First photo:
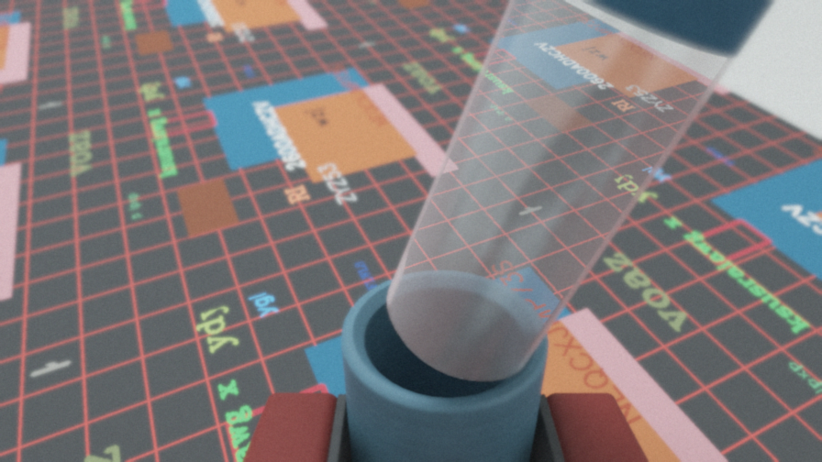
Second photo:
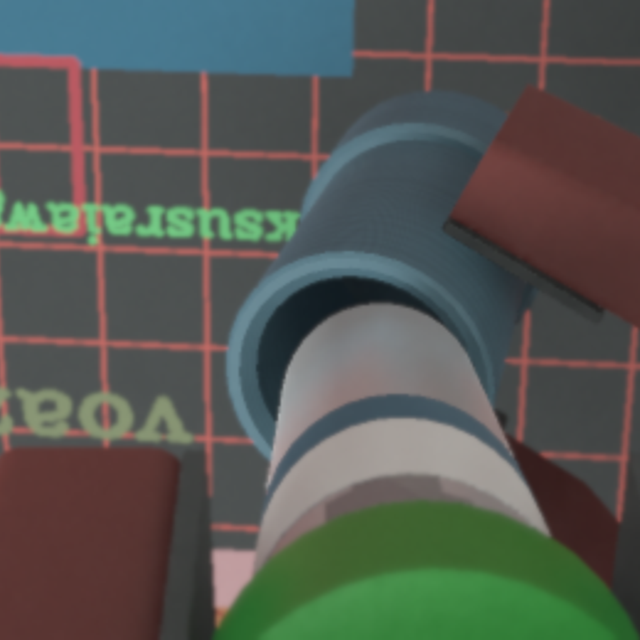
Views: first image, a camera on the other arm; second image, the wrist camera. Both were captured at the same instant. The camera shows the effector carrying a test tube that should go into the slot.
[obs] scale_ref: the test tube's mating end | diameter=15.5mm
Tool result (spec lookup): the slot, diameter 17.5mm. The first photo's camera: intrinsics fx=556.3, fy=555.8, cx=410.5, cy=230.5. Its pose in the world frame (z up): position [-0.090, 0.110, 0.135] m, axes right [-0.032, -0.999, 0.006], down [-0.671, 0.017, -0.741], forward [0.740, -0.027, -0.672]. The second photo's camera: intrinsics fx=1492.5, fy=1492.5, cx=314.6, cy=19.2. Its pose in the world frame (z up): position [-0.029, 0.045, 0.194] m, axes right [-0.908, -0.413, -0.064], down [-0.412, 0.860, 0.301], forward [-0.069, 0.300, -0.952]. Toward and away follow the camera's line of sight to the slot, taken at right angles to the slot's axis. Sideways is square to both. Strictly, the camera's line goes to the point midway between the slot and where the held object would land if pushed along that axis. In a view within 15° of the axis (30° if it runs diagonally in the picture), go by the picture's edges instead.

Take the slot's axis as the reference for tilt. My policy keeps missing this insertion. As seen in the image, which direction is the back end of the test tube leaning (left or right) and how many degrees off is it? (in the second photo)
Right, 6 degrees
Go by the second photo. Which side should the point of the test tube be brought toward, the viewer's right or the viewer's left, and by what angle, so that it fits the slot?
The viewer's right, 6°
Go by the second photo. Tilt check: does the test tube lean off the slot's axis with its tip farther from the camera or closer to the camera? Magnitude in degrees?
18° farther
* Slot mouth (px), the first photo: [444, 327]
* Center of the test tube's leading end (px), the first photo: [456, 324]
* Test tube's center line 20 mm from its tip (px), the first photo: [545, 161]
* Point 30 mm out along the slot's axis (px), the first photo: [455, 42]
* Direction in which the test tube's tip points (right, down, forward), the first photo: [-0.32, 0.77, 0.56]
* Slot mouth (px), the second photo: [356, 382]
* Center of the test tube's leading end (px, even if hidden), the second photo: [380, 400]
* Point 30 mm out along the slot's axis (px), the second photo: [256, 600]
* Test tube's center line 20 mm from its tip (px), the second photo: [389, 469]
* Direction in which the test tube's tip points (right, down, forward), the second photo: [0.01, 0.03, 1.00]
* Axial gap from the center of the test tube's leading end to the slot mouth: 2.5 mm
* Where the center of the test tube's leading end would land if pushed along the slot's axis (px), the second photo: [386, 386]
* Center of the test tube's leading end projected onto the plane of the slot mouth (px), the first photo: [455, 341]
